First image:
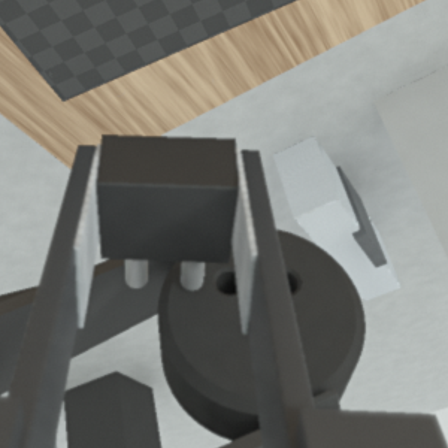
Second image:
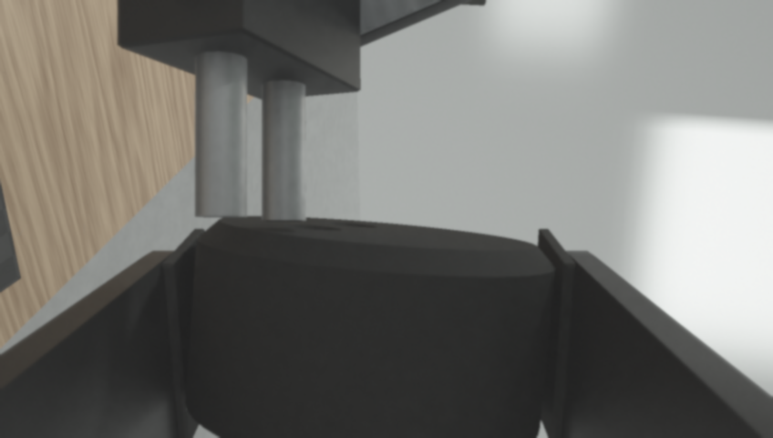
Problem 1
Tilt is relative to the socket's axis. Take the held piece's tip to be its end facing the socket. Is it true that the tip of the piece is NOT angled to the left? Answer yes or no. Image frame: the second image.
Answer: yes
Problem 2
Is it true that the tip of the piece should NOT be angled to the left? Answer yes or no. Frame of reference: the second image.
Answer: no
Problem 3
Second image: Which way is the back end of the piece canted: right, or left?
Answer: It's canted left.
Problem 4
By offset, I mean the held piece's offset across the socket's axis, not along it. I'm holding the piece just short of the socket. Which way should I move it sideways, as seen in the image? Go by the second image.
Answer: Right.
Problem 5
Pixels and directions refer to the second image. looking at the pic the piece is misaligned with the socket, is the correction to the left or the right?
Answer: to the right
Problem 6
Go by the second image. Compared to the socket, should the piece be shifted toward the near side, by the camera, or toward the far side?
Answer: Toward the far side, 18.1 mm.
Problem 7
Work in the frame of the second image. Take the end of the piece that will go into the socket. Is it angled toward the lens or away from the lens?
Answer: Toward the lens
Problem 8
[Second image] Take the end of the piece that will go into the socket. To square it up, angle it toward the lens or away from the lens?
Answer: Away from the lens
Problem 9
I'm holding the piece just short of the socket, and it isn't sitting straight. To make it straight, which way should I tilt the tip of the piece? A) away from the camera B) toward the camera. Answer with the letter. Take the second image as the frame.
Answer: A
